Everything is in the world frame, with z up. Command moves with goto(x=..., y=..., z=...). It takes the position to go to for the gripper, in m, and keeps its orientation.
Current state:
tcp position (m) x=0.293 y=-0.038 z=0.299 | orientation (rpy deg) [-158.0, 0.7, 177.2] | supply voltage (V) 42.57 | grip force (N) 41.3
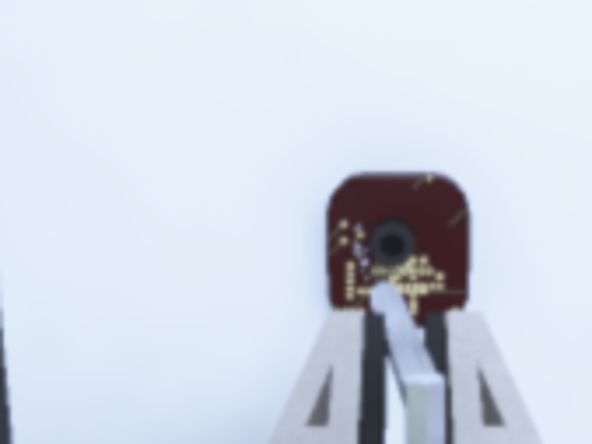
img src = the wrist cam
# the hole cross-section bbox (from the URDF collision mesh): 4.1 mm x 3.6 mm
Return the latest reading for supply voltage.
42.57 V
